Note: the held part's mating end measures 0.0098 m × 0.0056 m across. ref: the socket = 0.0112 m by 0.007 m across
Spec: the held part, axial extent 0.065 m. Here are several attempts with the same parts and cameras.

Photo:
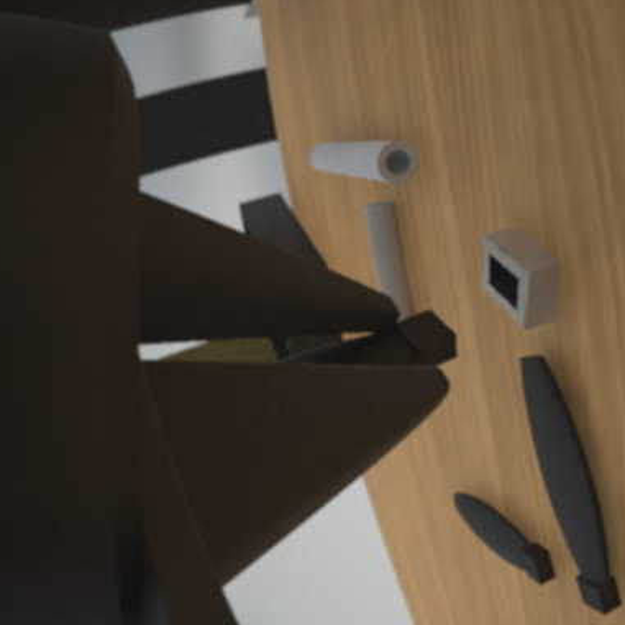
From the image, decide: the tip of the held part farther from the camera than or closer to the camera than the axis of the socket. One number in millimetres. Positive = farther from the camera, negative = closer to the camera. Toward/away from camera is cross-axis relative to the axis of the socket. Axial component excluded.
-1
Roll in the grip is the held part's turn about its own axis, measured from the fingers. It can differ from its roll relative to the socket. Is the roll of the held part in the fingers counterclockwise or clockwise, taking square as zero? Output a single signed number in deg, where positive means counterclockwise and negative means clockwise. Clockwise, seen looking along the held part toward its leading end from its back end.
14

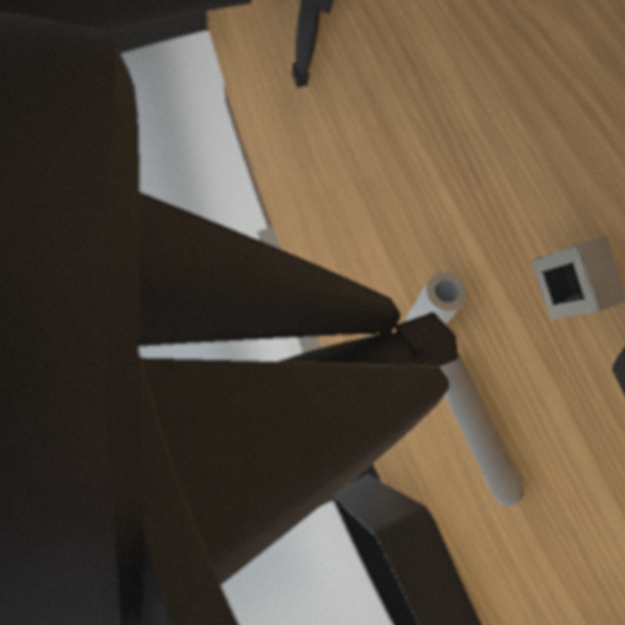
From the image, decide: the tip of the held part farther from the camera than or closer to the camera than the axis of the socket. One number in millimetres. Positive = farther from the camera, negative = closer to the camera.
6
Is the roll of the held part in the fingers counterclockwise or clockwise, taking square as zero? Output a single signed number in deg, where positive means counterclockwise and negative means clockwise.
17

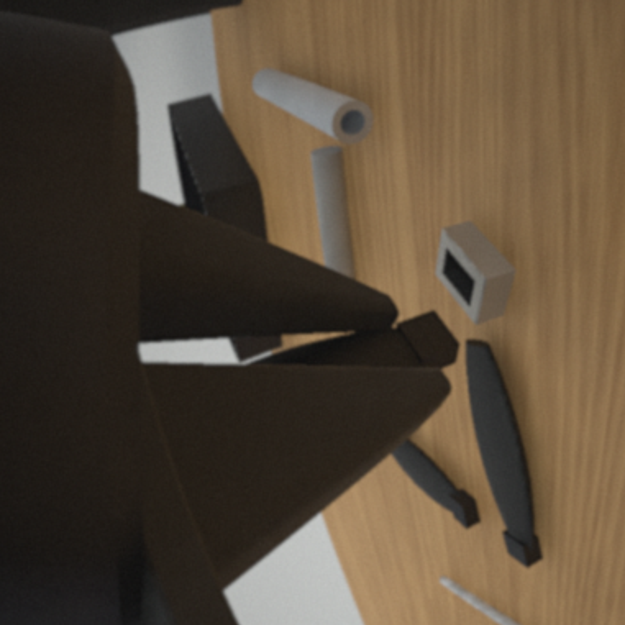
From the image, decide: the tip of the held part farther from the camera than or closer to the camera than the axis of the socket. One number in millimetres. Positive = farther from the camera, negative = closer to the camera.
-9
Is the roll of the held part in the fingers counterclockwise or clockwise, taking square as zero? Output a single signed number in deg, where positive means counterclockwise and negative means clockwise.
0

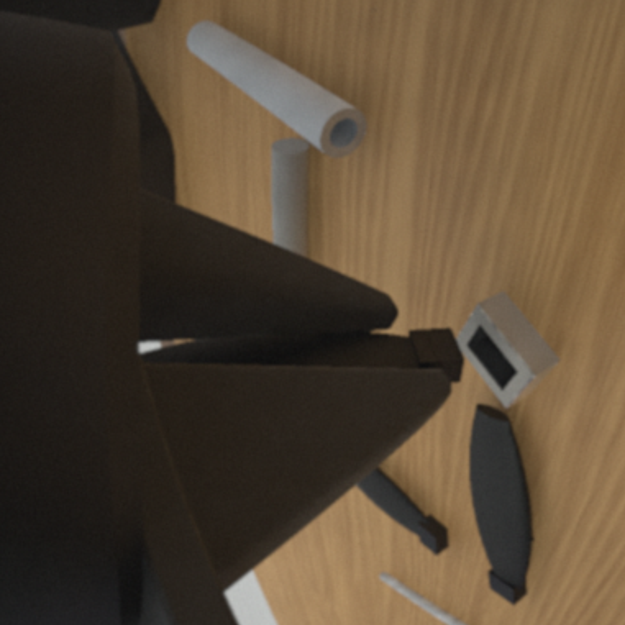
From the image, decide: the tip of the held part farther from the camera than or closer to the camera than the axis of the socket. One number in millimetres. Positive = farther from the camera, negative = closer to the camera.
1
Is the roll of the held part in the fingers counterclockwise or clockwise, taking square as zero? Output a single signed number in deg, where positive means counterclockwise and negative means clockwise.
11

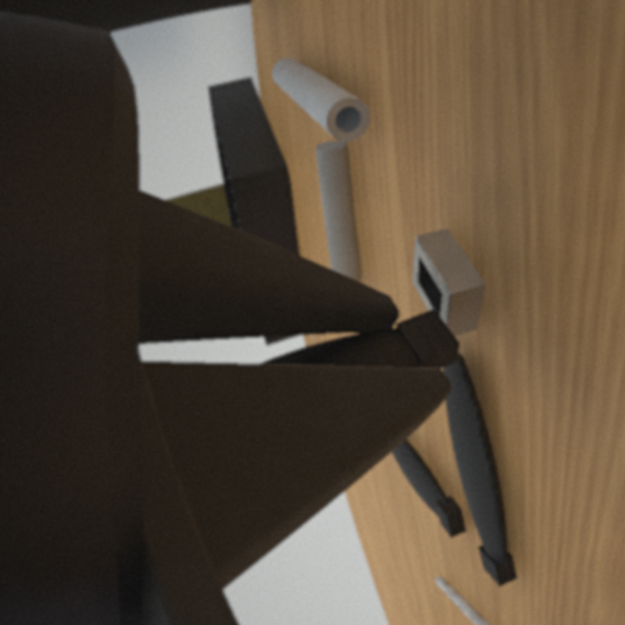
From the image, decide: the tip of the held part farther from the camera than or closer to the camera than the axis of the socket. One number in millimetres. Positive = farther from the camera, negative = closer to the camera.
-8
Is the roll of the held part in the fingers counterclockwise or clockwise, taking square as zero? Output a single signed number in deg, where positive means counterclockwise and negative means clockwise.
0
